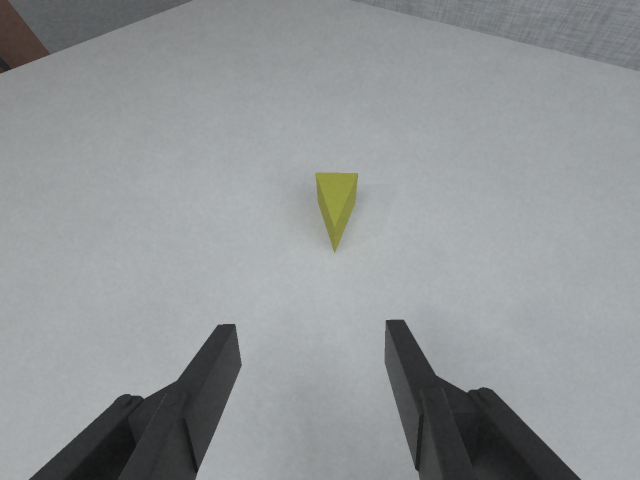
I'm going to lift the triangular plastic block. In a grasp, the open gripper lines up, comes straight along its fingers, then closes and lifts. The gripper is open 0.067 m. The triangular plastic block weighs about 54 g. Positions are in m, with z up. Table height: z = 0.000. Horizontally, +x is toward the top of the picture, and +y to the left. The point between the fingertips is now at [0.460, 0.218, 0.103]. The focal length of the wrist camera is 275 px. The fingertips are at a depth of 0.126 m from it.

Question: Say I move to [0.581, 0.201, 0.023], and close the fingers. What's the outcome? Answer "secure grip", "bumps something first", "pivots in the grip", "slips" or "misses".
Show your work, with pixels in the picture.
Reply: Open fingertips: [302, 229] and [374, 226]
Their height above the table: 0.023 m
Way in: clear.
The fingers overlap it by 0.025 m from their tips.
Width at the pads: 0.013 m
Once gripped, the pads press on it about 20° from head-on.
Weight: about 54 g
Center of mass: [336, 204]
The pads can hold that.
Answer: secure grip

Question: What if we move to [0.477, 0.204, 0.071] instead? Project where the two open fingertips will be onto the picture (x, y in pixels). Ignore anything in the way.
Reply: [283, 325] and [397, 322]

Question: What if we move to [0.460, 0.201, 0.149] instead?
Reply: [248, 313] and [461, 307]

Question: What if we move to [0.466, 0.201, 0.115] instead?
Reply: [272, 323] and [428, 319]

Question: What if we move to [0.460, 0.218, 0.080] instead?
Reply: [251, 355] and [378, 352]

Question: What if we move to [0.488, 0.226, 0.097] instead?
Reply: [236, 292] and [361, 288]

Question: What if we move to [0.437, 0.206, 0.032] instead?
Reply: [284, 407] and [391, 405]

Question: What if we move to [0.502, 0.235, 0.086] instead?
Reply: [230, 278] and [342, 274]
